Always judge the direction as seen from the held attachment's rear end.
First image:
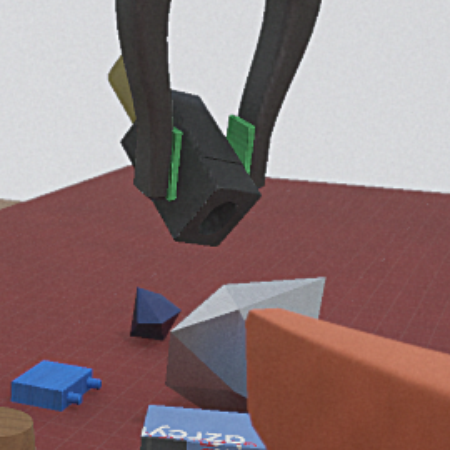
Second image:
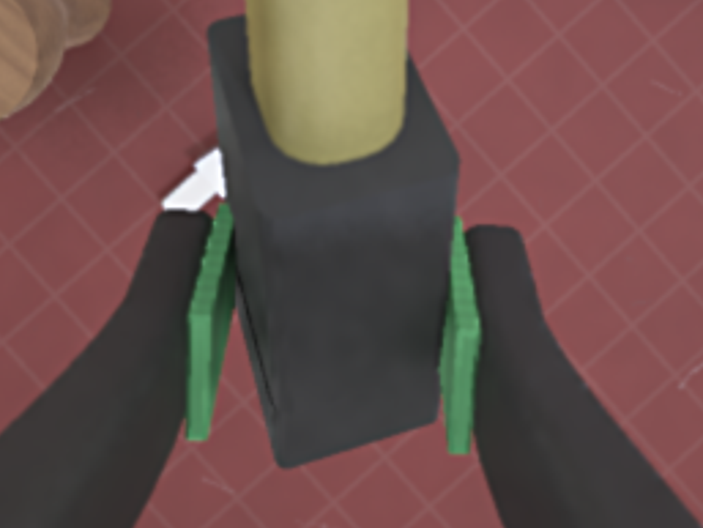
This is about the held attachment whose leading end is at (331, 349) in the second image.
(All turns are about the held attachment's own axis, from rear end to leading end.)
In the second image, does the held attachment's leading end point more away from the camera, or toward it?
away
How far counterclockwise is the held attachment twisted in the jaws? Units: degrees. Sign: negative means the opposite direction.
19
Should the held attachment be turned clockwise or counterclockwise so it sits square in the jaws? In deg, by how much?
clockwise, 19°
